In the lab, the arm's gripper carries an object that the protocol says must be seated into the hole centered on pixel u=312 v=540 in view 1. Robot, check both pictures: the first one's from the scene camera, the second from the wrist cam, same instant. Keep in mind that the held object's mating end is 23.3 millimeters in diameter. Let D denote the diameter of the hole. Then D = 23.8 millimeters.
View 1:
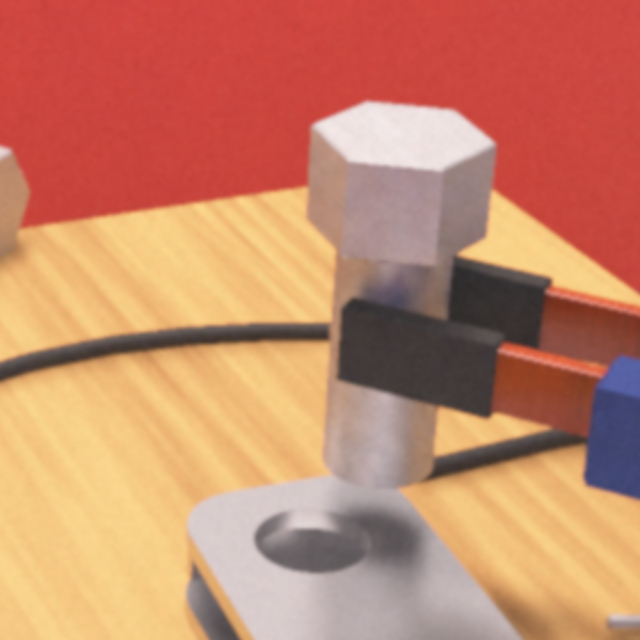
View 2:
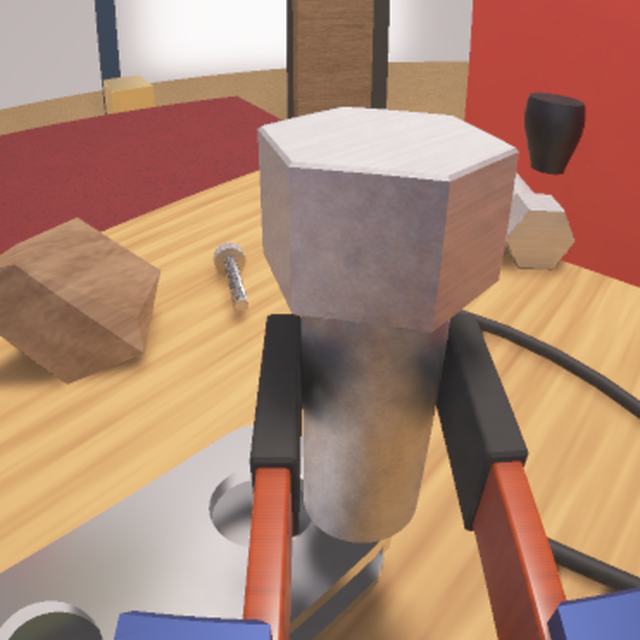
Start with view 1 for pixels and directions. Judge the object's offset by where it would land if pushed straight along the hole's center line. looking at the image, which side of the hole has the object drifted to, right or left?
right
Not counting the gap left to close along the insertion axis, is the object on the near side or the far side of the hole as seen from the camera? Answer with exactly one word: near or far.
far
